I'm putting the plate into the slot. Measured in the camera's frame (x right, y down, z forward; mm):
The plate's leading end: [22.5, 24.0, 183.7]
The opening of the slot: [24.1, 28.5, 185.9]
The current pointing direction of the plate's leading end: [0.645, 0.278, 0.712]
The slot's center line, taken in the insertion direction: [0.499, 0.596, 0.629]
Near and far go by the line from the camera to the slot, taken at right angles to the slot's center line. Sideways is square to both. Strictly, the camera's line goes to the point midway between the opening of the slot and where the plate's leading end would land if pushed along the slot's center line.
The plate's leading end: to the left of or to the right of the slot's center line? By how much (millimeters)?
1.7 mm right
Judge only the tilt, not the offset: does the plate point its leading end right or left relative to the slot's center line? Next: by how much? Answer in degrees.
18° right
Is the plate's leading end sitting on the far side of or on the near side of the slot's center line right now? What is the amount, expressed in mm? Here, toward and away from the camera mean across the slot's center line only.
1.1 mm to the far side
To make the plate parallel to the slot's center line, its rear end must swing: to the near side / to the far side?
Far side
